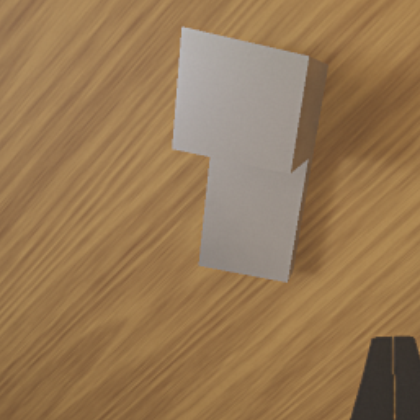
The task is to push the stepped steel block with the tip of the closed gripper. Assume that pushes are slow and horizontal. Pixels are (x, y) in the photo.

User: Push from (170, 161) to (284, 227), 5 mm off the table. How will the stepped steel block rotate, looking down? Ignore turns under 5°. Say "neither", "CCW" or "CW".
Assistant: CCW
